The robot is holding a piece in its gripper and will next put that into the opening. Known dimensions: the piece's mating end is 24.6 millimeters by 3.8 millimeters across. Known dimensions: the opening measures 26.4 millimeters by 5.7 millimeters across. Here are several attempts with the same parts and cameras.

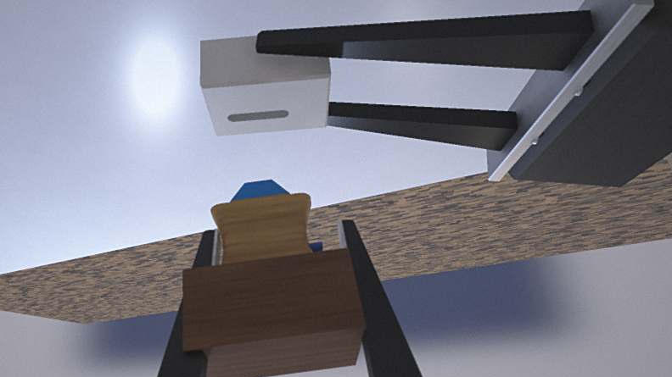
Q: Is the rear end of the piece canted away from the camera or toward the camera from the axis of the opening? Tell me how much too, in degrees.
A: toward, 11°
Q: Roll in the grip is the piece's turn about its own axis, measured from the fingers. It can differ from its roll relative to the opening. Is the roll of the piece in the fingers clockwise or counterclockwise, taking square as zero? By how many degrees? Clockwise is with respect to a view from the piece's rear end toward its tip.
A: 0°
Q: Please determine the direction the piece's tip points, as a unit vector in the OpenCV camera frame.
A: [-0.11, -0.83, 0.54]
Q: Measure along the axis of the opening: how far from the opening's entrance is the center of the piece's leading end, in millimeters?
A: 29.2 mm

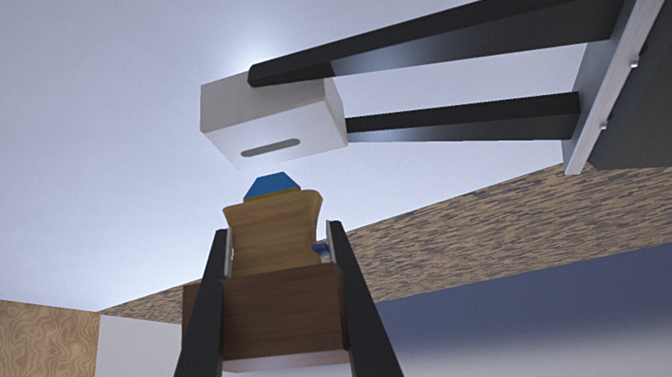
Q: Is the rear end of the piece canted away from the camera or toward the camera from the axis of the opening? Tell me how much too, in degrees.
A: 0°
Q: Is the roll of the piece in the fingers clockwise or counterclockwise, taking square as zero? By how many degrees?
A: counterclockwise, 18°
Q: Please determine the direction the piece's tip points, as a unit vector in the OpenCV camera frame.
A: [-0.05, -0.92, 0.40]
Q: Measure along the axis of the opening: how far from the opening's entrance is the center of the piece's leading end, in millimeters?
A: 12.6 mm

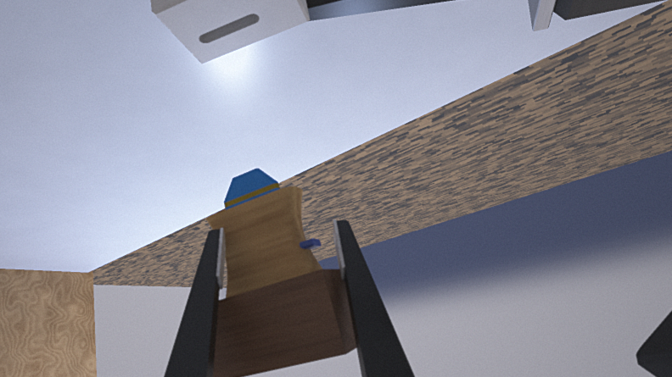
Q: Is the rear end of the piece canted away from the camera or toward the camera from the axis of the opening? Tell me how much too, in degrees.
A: away, 5°
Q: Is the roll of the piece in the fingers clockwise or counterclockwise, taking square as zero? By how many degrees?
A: counterclockwise, 23°
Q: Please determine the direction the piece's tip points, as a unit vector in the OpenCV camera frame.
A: [-0.25, -0.94, 0.22]
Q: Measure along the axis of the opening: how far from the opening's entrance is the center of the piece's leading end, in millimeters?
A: 55.2 mm

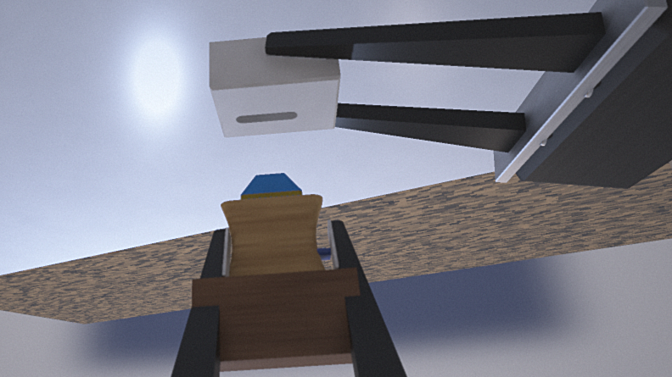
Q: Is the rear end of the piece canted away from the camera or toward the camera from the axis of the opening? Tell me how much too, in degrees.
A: 0°
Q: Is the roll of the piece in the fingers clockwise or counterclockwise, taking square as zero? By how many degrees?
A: 0°
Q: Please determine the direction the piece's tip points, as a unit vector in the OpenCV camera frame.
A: [-0.06, -0.92, 0.38]
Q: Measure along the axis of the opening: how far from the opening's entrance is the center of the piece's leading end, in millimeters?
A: 27.6 mm

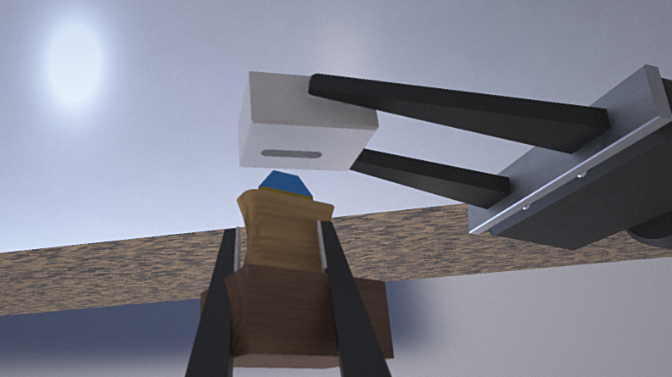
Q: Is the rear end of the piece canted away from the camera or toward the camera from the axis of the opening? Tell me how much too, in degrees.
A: toward, 1°
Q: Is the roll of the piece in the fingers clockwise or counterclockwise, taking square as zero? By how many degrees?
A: clockwise, 32°
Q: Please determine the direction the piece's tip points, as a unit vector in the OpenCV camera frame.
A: [-0.02, -0.92, 0.39]
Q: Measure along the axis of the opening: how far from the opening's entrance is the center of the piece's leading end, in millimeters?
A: 11.3 mm

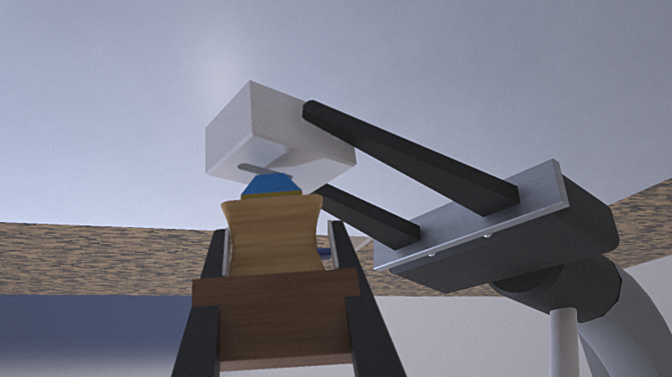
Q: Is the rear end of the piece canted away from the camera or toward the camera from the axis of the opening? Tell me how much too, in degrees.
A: 0°
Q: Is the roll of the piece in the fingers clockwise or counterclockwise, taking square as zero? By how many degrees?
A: 0°
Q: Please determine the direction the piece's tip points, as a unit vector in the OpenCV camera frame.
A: [-0.06, -0.92, 0.38]
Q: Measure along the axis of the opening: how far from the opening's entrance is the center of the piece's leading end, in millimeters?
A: 2.2 mm

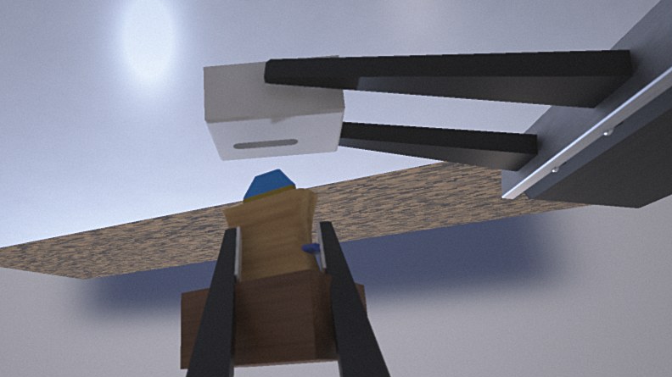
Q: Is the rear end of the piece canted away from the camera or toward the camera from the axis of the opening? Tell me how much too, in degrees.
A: toward, 2°
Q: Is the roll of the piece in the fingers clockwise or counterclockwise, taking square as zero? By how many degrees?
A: counterclockwise, 31°
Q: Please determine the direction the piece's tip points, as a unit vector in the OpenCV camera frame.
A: [-0.05, -0.95, 0.32]
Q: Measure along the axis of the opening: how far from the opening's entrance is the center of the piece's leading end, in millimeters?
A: 11.8 mm

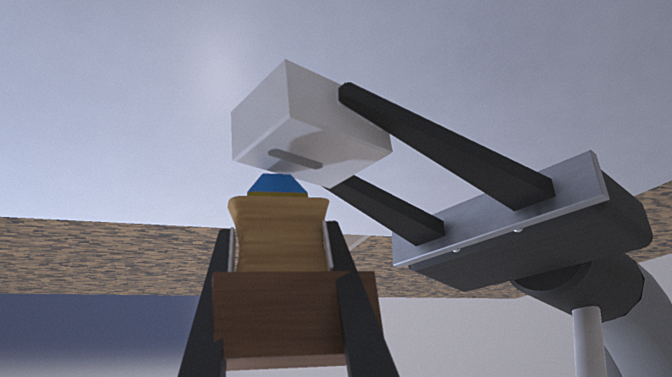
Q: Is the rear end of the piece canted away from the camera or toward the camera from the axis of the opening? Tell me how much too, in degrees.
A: toward, 1°
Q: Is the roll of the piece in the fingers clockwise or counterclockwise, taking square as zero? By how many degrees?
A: clockwise, 13°
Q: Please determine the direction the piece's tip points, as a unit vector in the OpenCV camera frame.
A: [-0.06, -0.92, 0.39]
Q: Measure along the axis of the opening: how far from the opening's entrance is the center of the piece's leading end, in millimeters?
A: 1.0 mm
